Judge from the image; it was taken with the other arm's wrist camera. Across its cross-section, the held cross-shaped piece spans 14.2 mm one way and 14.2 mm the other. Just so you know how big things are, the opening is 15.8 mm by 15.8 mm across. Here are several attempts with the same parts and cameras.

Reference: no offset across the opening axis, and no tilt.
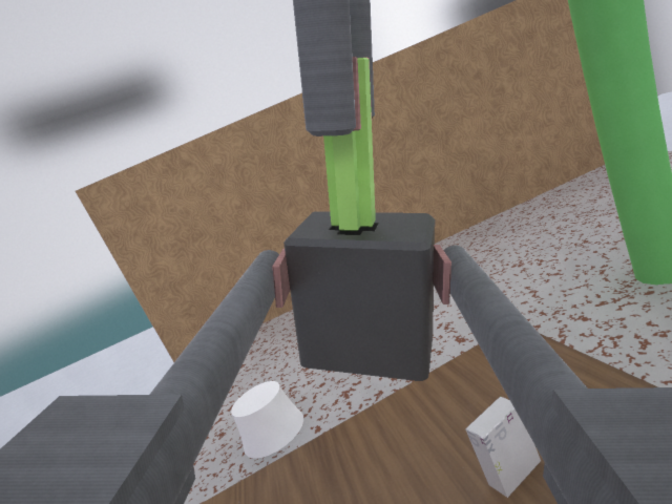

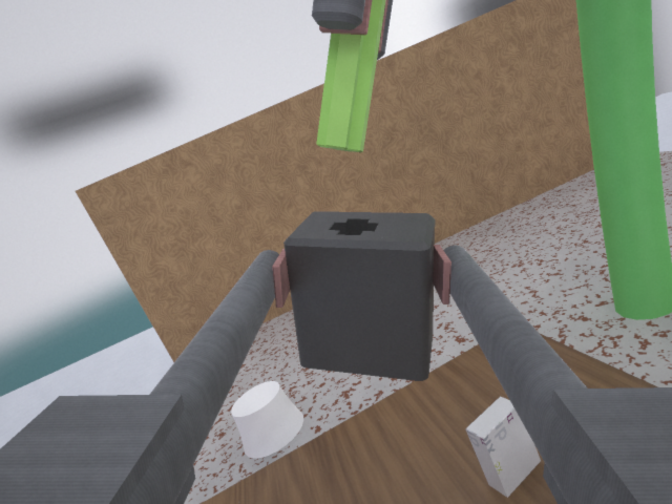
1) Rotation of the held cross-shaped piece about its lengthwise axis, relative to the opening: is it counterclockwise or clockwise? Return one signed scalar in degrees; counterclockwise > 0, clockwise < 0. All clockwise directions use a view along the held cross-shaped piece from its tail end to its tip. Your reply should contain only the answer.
3
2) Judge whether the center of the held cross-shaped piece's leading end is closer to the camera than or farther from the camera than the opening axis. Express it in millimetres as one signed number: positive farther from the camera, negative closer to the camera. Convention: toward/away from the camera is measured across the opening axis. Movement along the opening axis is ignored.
0.8
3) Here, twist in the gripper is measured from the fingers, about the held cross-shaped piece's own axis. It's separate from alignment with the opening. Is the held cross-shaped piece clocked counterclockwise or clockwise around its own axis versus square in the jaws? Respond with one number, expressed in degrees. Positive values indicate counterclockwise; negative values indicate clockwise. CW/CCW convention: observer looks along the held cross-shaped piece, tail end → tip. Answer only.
7
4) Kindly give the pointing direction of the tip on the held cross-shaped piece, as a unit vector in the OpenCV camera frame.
[-0.14, 0.97, 0.18]
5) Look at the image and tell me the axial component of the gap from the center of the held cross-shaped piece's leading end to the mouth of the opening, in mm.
26.3

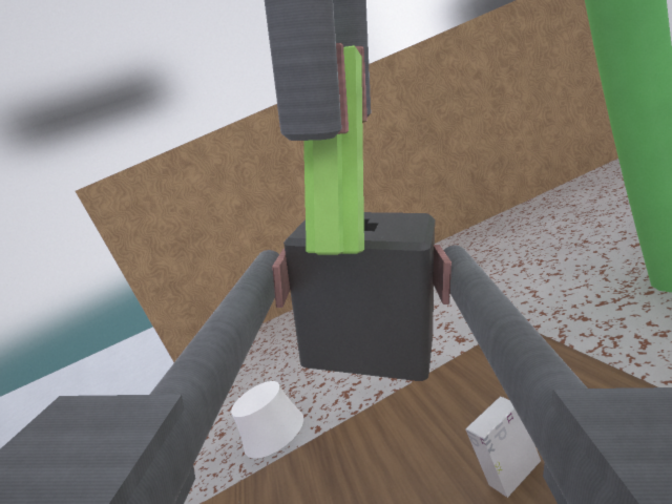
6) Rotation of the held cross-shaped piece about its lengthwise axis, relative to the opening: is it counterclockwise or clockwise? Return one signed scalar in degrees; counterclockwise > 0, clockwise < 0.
-1
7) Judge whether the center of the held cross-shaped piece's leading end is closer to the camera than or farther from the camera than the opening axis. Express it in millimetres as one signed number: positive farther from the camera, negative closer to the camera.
-33.2
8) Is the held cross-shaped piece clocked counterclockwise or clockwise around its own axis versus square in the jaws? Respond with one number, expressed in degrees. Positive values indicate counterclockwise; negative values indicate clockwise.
0
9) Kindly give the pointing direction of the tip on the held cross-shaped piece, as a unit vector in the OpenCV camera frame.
[0.02, 1.00, 0.06]
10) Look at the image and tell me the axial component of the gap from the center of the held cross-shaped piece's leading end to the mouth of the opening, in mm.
5.3

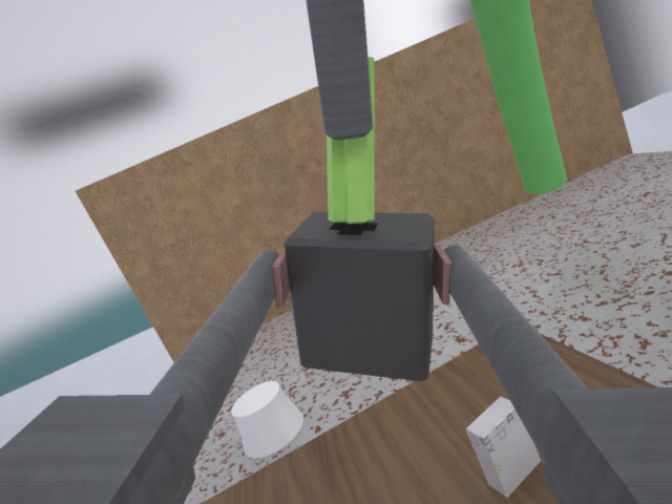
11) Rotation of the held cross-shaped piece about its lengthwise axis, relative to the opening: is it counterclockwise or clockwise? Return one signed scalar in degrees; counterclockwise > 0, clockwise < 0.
31
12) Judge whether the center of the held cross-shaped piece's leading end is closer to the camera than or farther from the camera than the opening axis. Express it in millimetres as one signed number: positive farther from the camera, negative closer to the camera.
-3.1
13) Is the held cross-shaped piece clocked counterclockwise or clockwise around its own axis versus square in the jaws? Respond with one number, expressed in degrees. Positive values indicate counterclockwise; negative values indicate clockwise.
13
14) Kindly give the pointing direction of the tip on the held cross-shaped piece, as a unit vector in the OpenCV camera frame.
[0.01, 0.99, 0.17]
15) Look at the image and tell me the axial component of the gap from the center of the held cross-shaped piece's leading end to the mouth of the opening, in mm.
3.0

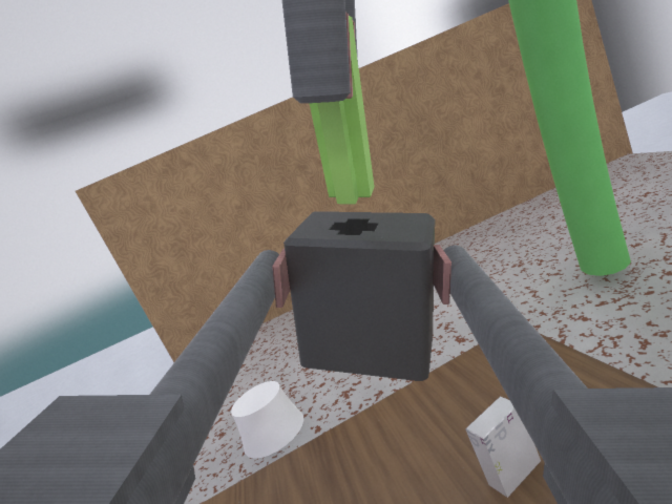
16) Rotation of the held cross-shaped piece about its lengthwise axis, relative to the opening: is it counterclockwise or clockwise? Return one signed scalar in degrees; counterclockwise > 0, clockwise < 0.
-2
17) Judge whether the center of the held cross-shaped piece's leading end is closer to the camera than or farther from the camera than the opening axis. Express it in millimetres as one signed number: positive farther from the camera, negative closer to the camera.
-0.1
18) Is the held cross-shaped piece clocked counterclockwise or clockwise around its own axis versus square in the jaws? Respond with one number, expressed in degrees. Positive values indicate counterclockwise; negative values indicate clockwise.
-11
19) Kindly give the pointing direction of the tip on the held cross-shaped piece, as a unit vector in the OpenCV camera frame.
[0.16, 0.79, 0.60]
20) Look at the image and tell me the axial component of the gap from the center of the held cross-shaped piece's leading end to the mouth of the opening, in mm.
11.7

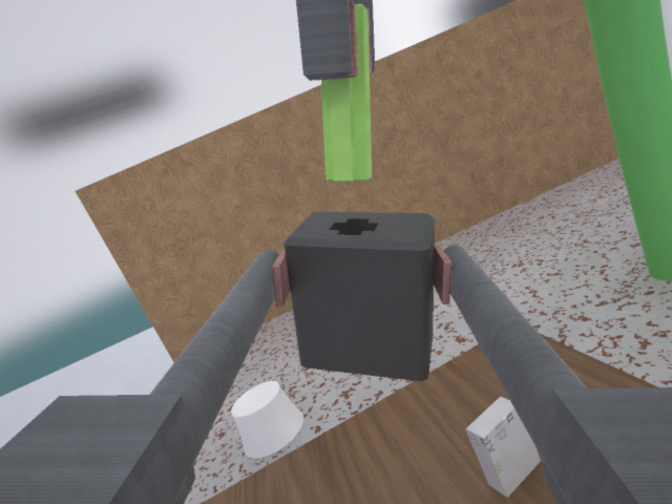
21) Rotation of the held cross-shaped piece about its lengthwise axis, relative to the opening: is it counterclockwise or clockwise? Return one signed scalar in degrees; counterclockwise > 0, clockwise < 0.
-2
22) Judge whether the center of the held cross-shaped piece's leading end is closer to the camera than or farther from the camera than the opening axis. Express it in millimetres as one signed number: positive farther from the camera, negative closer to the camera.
2.2
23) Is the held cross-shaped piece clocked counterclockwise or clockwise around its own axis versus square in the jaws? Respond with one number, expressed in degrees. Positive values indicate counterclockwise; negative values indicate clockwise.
0
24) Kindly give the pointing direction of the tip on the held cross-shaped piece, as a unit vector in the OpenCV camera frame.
[0.04, 0.97, 0.24]
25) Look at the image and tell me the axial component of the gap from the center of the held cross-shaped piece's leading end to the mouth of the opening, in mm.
15.7

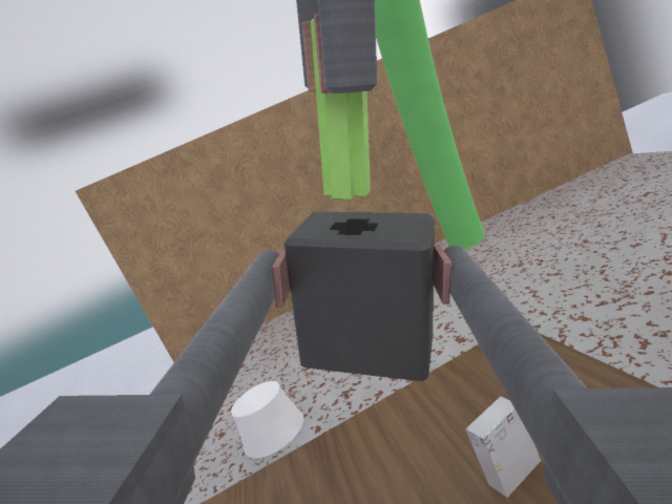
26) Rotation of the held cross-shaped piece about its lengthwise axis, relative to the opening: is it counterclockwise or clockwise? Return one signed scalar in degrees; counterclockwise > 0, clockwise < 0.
-1
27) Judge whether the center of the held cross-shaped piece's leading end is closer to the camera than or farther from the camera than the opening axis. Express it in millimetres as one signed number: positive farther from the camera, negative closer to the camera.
-1.0
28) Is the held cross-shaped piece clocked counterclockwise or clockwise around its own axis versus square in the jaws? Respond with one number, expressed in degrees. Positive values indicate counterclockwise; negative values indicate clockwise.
-32
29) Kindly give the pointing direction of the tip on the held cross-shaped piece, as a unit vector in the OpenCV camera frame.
[0.06, 0.92, 0.38]
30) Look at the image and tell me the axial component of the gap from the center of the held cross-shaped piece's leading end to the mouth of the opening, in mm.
11.8

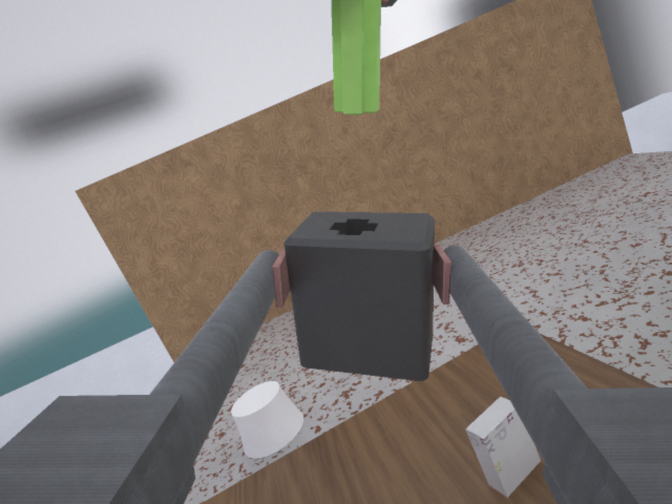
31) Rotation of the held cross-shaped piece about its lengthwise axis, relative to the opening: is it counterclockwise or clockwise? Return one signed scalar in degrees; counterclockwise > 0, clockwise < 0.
0
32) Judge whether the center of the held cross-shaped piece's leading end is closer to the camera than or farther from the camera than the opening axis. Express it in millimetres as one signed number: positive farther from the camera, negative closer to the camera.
12.5
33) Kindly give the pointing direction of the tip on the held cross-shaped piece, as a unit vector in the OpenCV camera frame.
[0.02, 0.90, 0.44]
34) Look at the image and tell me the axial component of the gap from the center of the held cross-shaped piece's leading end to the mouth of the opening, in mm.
36.5
